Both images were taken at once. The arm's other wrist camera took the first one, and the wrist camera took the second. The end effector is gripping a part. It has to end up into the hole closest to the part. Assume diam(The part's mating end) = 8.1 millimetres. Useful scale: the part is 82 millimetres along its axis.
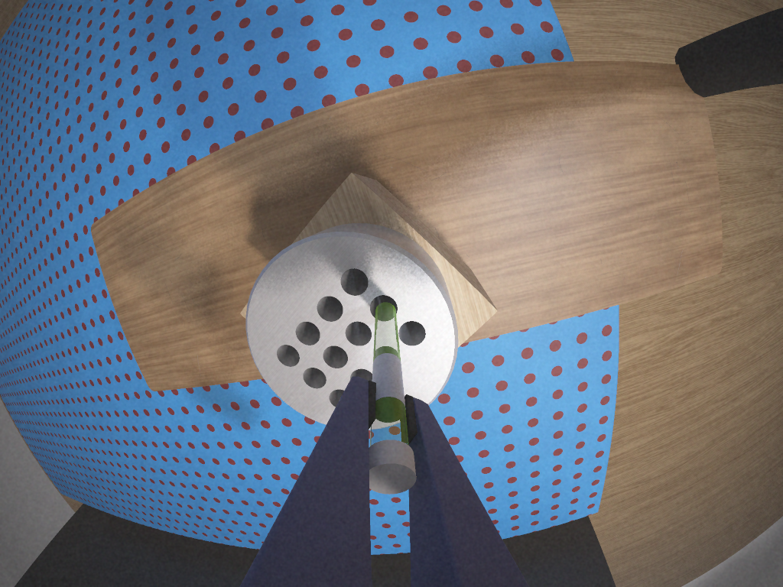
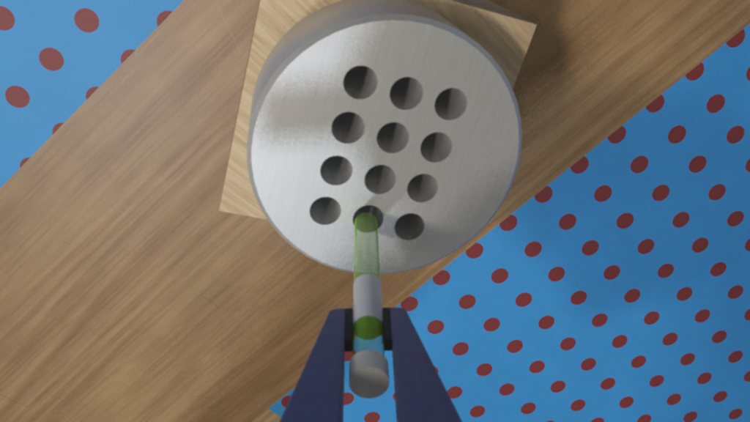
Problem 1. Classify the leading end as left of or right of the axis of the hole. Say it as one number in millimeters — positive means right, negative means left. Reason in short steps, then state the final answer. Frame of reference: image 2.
Leading end at (365, 221), hole at (368, 219)
Gap along the axis ≈ 1.7 mm
Pushed straight in, it lands at (365, 219)
Its miss has a component of 2.9 px left
Scale that way ≈ 2.79 px/mm
Offset = 2.9 / 2.79 = 1.0 mm
Answer: -1.0
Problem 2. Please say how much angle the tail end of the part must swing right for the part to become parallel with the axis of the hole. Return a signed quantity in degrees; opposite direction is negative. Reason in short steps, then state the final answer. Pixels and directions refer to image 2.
Leading end at (365, 221)
50 mm back along its center line: (367, 303)
If it were straight, that would be at (388, 303)
The difference has a component of 19.9 px left
At about 3.51 px/mm, that's 19.9 / 3.51 = 5.7 mm
Its tail end leans asin(5.7 / 50) = 7° that way, so its leading end points right
Answer: +7
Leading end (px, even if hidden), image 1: (385, 310)
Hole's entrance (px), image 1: (383, 308)
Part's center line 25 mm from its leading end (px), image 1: (386, 340)
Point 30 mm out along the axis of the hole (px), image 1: (374, 339)
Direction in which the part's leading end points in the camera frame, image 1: [-0.03, -0.34, 0.94]
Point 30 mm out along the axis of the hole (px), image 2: (380, 262)
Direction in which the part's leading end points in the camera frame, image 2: [-0.01, -0.44, 0.90]
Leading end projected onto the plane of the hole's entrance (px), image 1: (386, 309)
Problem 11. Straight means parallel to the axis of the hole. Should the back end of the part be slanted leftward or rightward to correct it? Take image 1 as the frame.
It should be slanted leftward.
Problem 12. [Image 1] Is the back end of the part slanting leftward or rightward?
It slants rightward.
